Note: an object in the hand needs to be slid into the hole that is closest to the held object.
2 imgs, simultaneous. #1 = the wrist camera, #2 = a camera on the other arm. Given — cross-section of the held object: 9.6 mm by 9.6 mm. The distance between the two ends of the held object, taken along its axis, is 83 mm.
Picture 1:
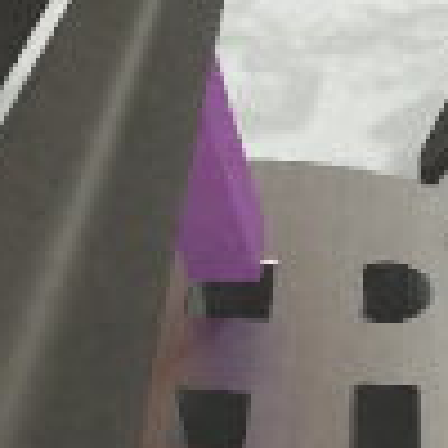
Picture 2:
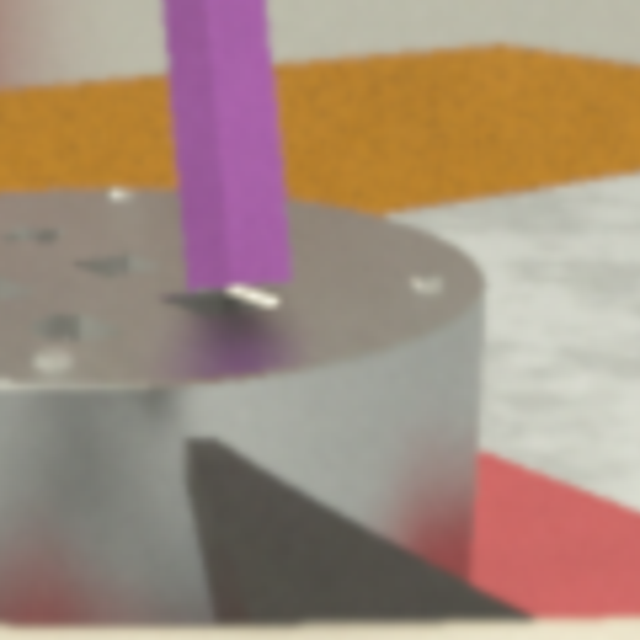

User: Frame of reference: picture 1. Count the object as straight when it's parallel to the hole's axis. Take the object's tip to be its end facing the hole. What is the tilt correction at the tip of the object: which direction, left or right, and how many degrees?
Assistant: Left, 7.2°
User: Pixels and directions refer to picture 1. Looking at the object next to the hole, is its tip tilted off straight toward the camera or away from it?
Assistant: Its tip is tilted off away from the camera.
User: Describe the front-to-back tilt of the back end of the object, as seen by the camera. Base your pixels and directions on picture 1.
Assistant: Leaning toward the camera
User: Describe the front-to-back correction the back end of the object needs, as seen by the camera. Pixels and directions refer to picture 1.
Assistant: Leaning away from the camera
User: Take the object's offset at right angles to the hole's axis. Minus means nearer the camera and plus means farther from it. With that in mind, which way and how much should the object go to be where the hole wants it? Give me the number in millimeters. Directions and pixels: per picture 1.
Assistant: -4.3 mm
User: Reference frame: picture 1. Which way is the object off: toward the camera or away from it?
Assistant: Away from the camera, 4.3 mm.
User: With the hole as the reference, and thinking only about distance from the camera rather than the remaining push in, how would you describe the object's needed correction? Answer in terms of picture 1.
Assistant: Closer to the camera
